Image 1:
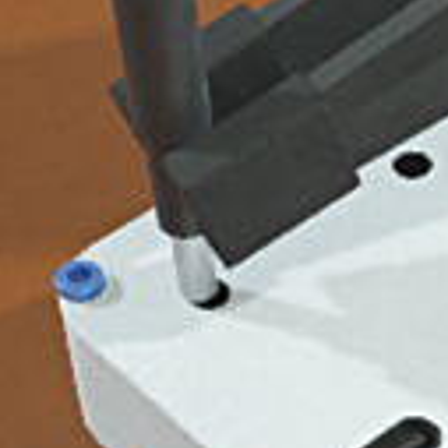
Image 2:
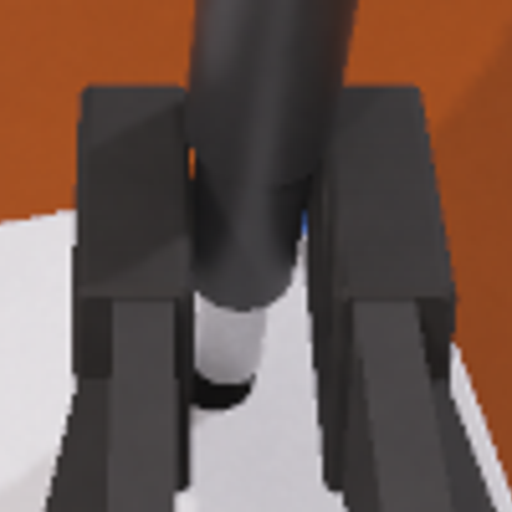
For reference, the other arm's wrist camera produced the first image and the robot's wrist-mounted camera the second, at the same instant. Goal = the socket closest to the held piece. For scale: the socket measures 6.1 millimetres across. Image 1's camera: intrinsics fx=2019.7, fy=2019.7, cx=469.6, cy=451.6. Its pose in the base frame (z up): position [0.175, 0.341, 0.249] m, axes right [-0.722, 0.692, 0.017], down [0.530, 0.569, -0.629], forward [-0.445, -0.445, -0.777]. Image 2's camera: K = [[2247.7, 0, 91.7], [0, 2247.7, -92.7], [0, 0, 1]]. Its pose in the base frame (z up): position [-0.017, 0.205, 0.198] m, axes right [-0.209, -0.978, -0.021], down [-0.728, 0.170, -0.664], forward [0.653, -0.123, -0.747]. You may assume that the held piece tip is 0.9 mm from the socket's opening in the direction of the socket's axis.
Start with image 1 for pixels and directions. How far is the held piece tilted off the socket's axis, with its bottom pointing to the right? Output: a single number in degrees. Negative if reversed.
1
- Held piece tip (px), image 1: (197, 288)
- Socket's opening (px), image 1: (209, 293)
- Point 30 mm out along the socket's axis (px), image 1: (189, 128)
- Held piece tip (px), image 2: (226, 355)
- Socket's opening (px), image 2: (214, 375)
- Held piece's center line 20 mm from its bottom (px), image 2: (247, 205)
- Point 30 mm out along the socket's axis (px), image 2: (223, 143)
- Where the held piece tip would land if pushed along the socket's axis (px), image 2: (226, 361)
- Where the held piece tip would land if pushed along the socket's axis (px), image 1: (198, 293)
